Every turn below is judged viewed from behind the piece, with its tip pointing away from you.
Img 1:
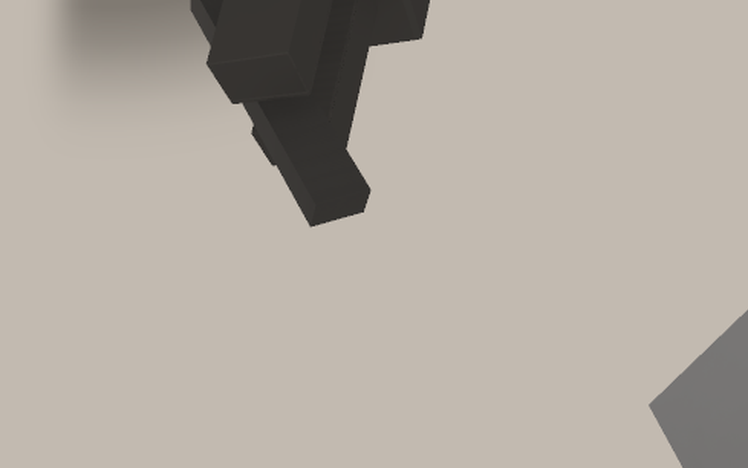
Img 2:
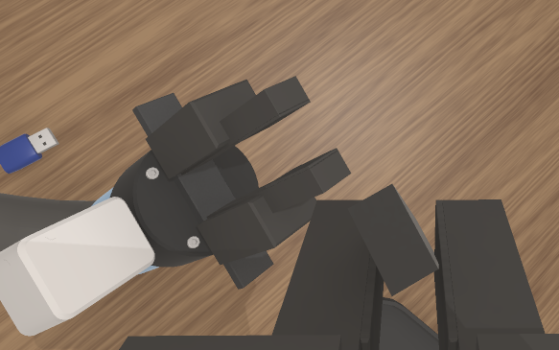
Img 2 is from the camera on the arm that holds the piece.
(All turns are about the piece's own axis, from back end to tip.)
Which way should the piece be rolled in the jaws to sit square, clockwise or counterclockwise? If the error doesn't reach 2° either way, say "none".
Clockwise

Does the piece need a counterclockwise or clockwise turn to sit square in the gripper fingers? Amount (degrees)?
Clockwise, 29°
